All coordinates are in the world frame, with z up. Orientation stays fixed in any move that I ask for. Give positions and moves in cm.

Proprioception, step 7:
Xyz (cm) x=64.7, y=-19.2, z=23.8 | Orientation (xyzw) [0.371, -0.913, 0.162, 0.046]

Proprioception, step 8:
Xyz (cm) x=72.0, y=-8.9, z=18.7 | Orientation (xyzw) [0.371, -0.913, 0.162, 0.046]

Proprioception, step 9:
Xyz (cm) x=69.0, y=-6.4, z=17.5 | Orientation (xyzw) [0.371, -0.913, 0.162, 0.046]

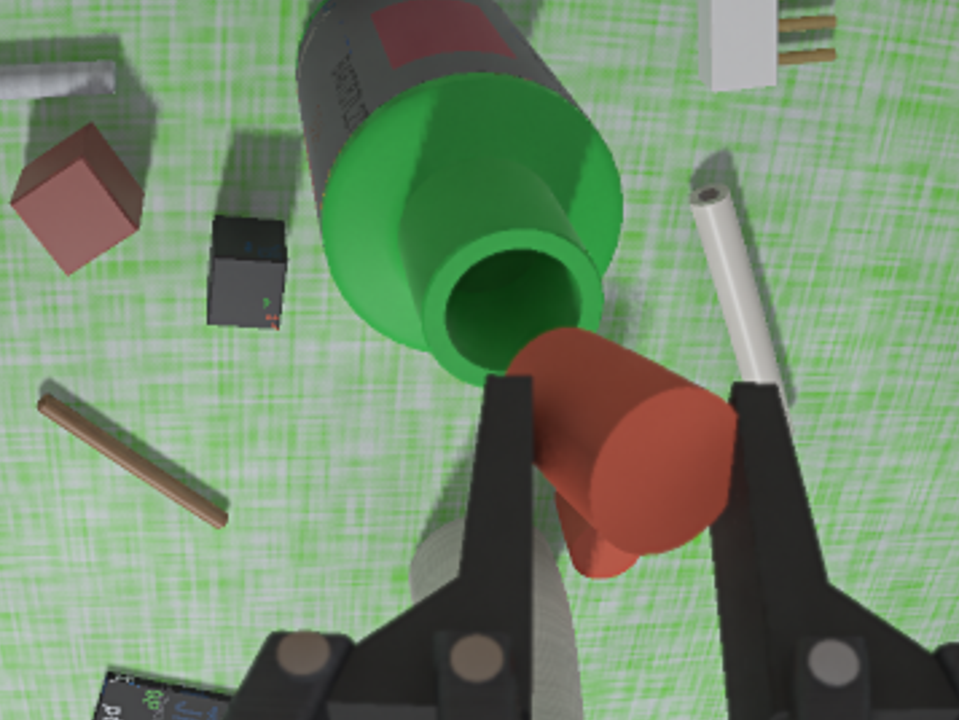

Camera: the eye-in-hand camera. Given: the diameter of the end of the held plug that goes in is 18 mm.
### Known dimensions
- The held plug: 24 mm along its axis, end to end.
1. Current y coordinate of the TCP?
-6.4
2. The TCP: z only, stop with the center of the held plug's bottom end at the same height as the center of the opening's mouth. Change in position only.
x=0.0, y=0.0, z=-2.2
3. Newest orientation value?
[0.371, -0.913, 0.162, 0.046]
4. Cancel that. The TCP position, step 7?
x=64.7, y=-19.2, z=23.8
